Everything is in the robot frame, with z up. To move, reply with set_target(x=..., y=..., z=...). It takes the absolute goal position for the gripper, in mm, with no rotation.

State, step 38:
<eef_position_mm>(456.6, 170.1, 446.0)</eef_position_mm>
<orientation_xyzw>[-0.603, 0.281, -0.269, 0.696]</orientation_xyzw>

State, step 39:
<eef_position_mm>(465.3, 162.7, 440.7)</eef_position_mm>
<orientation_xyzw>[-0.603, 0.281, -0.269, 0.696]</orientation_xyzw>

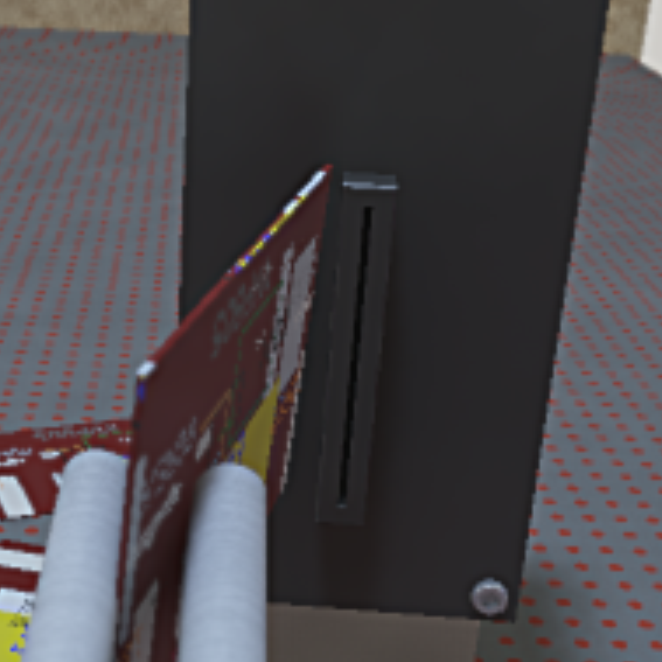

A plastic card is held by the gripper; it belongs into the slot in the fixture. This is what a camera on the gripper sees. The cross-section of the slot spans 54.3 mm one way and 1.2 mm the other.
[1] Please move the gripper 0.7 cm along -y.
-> set_target(x=465.3, y=155.7, z=440.7)
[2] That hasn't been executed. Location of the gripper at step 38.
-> (456.6, 170.1, 446.0)
